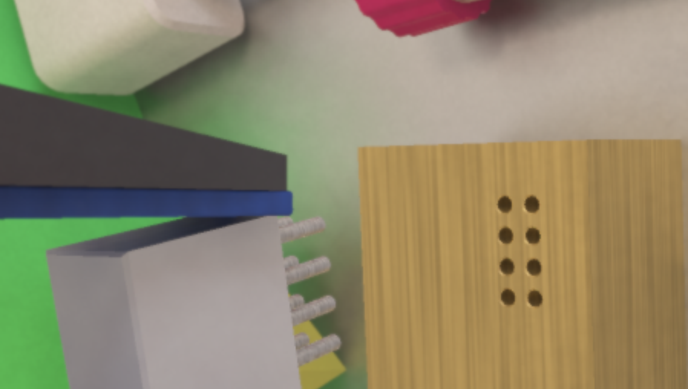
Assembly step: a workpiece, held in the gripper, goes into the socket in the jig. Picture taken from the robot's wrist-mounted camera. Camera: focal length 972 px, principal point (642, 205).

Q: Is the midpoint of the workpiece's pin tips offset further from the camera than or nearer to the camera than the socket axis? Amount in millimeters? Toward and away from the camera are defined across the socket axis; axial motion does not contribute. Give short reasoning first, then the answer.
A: Leading end at (311, 283), socket at (518, 251)
Gap along the axis ≈ 27.6 mm
Pushed straight in, it lands at (486, 249)
Its miss has a component of 31.6 px further from the camera
Scale that way ≈ 7.56 px/mm
Offset = 31.6 / 7.56 = 4.2 mm
Answer: Further, 4.2 mm

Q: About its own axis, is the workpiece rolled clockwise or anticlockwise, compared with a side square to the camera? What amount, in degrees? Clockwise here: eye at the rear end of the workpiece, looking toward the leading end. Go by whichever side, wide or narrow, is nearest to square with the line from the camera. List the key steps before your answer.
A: Across its leading end, its midline runs from (302, 218) to (319, 346)
Square to the camera, that would run from (287, 221) to (334, 344)
So it's rolled about 17° clockwise
Answer: Clockwise, 17°

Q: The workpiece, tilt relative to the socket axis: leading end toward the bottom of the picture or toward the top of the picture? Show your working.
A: Leading end at (311, 283)
20 mm back along its center line: (107, 356)
If it were straight, that would be at (102, 323)
The difference has a component of 33.6 px toward the bottom of the picture
At about 14.54 px/mm, that's 33.6 / 14.54 = 2.3 mm
Its rear end leans asin(2.3 / 20) = 7° that way, so its leading end points toward the top of the picture
Answer: Up

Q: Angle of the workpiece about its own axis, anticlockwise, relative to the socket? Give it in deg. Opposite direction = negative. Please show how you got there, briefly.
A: Across its leading end, its midline runs from (302, 218) to (319, 346)
Matched to the socket, that would run from (302, 218) to (319, 346)
So it's rolled about 0°
Answer: 0
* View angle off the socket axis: 32°
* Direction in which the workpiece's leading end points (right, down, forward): [0.40, -0.18, 0.90]
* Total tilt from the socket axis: 7°
